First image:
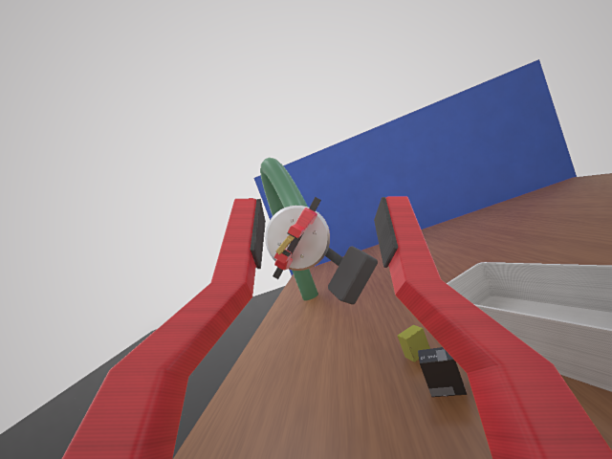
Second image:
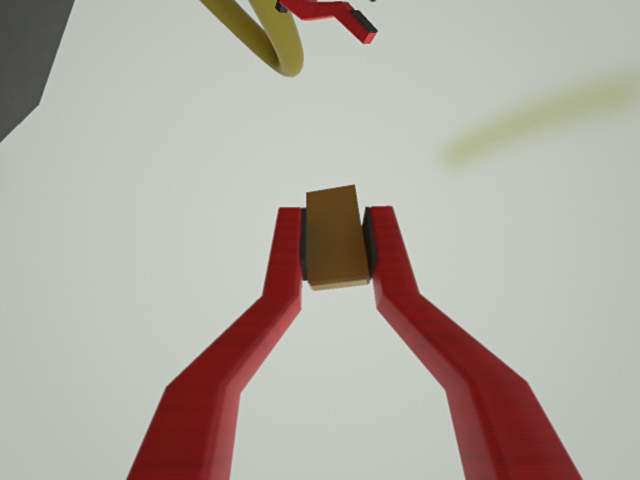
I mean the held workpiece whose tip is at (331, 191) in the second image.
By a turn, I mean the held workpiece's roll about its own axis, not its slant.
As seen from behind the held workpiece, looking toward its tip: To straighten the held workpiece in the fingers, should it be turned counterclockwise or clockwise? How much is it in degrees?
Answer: clockwise, 10.7°
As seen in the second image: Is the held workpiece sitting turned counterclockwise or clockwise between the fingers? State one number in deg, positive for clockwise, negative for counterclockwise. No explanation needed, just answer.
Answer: -10.7
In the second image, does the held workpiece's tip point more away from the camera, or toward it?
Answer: away
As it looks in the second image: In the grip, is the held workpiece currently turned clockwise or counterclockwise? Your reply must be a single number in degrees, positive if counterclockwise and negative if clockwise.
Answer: +10.7
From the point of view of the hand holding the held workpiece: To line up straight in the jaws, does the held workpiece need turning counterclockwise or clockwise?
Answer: clockwise
